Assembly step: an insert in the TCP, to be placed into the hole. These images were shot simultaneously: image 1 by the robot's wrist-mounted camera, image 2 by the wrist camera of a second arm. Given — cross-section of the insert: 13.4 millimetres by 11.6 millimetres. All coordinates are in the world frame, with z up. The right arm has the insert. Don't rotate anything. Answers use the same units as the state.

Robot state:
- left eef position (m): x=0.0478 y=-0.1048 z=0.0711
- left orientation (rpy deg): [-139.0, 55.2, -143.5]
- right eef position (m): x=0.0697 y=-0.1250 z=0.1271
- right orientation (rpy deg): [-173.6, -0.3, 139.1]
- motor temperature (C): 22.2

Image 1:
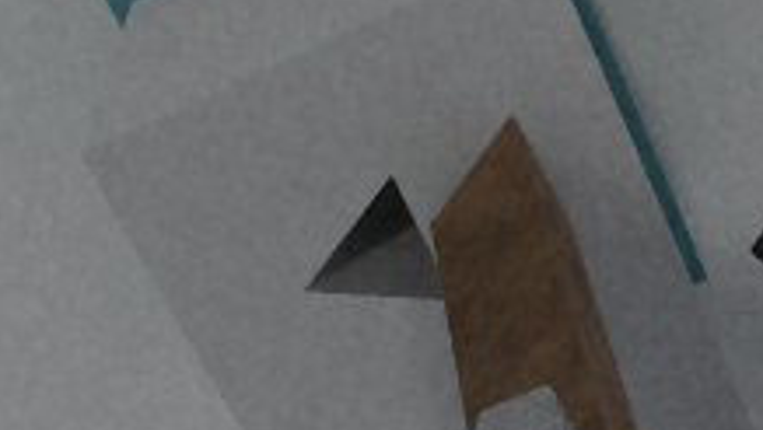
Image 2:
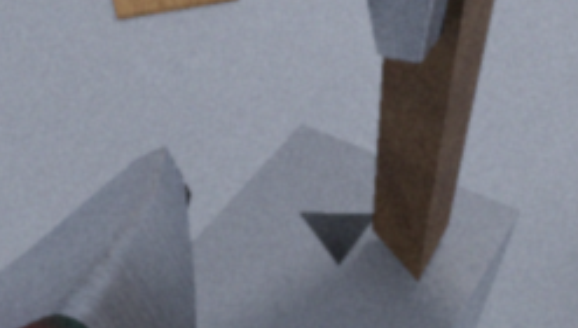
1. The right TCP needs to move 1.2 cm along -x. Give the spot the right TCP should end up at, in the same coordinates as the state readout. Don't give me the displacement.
x=0.0577 y=-0.1250 z=0.1271
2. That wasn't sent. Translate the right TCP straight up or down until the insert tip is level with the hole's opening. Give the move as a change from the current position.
x=0.0000 y=0.0000 z=-0.0018
